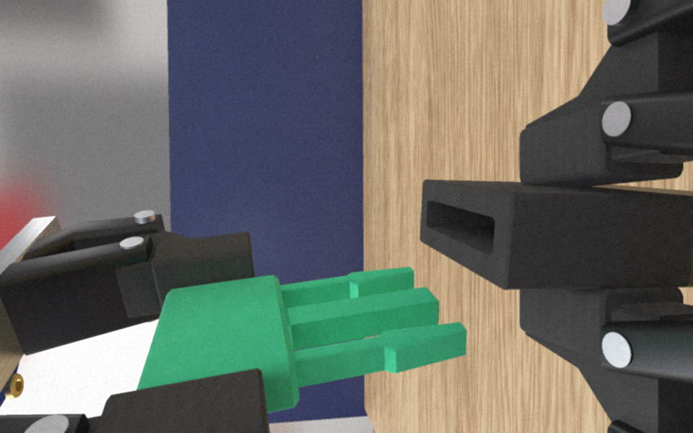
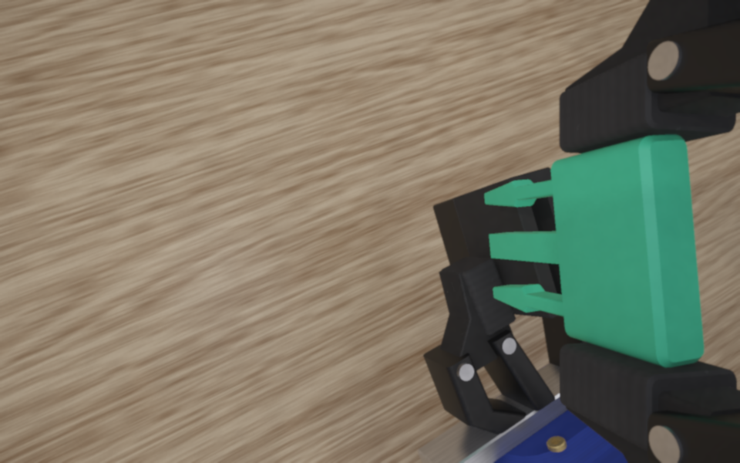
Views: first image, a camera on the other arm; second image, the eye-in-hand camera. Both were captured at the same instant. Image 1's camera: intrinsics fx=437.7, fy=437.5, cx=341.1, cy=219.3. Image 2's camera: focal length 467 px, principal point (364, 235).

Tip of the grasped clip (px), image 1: (433, 305)
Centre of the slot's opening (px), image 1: (454, 223)
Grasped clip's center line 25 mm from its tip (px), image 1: (307, 326)
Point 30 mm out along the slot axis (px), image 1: (288, 221)
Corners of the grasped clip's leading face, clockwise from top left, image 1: (409, 265), (467, 329), (465, 356), (409, 286)
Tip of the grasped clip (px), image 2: (498, 244)
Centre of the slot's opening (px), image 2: (551, 241)
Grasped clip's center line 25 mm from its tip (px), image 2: (561, 247)
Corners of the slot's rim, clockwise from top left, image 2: (526, 189), (543, 184), (575, 292), (558, 299)
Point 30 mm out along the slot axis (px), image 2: (652, 228)
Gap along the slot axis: 1.5 mm
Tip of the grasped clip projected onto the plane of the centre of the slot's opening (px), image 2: (495, 245)
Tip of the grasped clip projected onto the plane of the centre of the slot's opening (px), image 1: (441, 304)
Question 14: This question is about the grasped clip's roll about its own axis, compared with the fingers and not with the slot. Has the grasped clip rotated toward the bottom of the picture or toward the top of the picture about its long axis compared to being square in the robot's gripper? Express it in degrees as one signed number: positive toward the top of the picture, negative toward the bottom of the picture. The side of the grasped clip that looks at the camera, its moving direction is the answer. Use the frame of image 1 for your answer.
6
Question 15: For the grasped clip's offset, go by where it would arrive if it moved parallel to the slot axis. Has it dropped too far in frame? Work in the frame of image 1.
Yes
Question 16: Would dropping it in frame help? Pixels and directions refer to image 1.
No
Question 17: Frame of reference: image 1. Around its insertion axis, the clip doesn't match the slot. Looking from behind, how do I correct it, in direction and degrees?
Counter-clockwise by 10°
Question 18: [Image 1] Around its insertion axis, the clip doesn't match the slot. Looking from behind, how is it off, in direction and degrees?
Clockwise by 10°
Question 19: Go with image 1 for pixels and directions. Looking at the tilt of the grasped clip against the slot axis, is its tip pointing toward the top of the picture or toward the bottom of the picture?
Up
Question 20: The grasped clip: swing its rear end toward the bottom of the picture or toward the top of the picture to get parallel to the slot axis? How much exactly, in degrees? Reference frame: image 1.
8° up
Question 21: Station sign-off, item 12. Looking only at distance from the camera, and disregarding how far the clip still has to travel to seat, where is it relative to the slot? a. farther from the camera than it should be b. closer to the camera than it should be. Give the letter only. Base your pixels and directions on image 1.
a
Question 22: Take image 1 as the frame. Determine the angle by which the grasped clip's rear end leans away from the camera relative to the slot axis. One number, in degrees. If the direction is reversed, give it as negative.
-2
